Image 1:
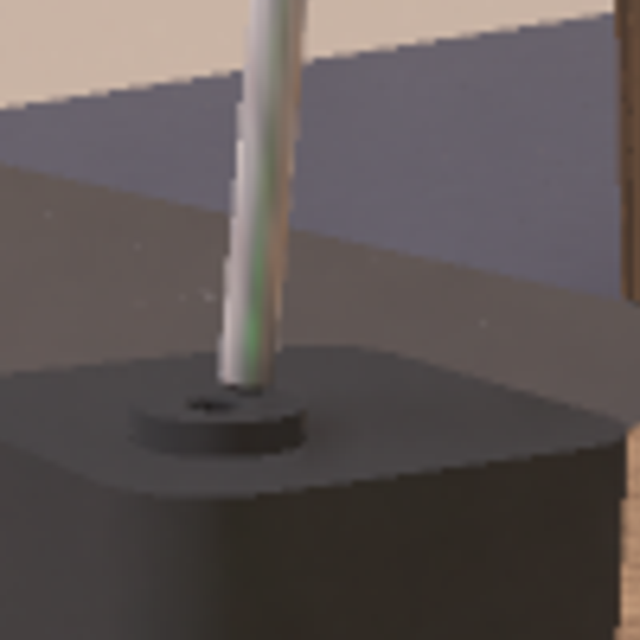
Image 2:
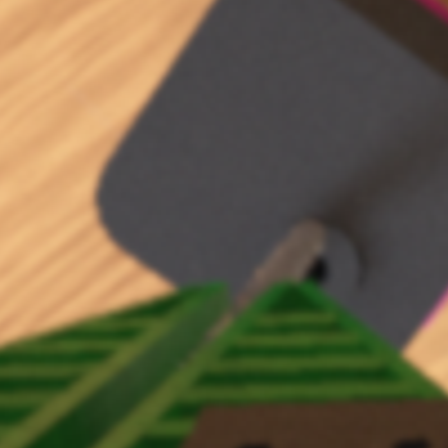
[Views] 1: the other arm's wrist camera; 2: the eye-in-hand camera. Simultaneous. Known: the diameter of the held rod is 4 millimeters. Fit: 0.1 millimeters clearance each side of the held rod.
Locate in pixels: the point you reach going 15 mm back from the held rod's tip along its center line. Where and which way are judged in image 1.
[263, 182]

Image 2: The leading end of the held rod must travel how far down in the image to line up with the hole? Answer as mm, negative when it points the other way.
5

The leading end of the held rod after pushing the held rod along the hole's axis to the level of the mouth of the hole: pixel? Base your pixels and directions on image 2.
[310, 233]

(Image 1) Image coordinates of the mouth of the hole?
[219, 404]

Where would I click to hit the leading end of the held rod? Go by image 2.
[310, 234]

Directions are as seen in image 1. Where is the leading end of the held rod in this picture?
[245, 388]

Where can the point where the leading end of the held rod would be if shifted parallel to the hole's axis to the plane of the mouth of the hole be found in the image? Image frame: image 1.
[245, 392]

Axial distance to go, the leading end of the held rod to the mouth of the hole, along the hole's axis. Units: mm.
0 mm

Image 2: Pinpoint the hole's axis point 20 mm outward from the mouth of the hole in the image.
[267, 308]

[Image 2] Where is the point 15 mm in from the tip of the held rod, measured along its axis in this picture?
[290, 260]

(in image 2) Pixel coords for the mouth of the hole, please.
[311, 269]
